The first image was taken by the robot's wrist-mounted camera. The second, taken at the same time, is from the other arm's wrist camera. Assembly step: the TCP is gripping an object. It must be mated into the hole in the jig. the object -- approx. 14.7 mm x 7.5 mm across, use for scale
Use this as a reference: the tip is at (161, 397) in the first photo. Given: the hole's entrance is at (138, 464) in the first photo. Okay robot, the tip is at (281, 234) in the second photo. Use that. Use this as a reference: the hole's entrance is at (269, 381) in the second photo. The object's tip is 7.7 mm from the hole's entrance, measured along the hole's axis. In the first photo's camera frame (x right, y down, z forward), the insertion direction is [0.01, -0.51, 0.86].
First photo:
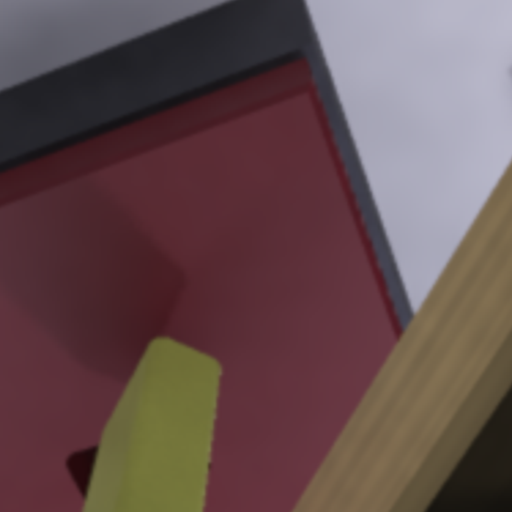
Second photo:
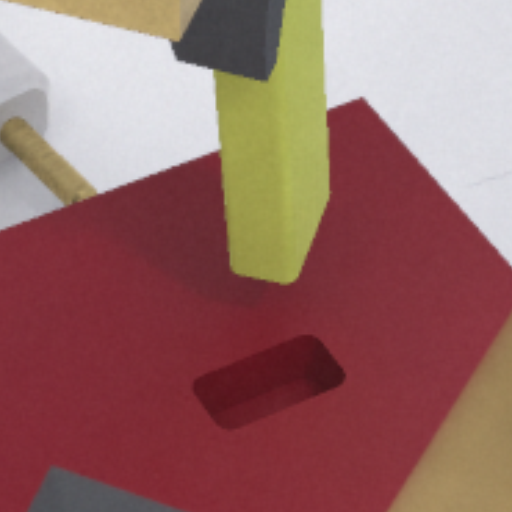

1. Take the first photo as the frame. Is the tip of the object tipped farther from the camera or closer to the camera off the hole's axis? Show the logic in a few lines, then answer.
If it were straight, the object would be seen about 33° from end-on
It's seen about 35° from end-on
Its rear end leans 35 - 33 = 2° farther from the camera, so its tip points closer to the camera
So: closer
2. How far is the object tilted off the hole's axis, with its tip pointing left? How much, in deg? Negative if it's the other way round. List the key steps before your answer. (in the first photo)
Tip at (161, 397)
10 mm back along its center line: (149, 458)
If it were straight, that would be at (157, 455)
The difference has a component of 7.3 px left
At about 10.66 px/mm, that's 7.3 / 10.66 = 0.7 mm
Its rear end leans asin(0.7 / 10) = 4° that way, so its tip points right
So: -4
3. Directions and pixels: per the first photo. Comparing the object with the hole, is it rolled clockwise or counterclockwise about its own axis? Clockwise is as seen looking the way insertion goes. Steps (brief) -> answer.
Across its tip, its midline runs from (135, 386) to (186, 408)
Matched to the hole, that would run from (150, 375) to (171, 419)
So it's rolled about 43° counterclockwise
So: counterclockwise
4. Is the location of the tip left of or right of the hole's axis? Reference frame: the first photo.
right
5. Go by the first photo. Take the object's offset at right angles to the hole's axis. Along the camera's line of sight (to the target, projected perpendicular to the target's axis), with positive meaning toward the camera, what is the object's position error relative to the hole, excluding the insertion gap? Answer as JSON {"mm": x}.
{"mm": 14.1}
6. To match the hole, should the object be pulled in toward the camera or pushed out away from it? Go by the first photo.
Pushed out
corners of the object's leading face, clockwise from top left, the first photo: (161, 338), (213, 361), (160, 453), (111, 432)
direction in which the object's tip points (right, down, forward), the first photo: [0.08, -0.54, 0.84]
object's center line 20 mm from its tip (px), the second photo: (272, 102)
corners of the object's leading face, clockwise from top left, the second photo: (273, 187), (323, 197), (288, 283), (238, 273)
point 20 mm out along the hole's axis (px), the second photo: (272, 247)
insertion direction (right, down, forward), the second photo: [-0.02, 0.74, 0.68]
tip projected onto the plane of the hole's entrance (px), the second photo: (279, 284)
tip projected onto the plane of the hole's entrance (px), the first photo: (163, 358)
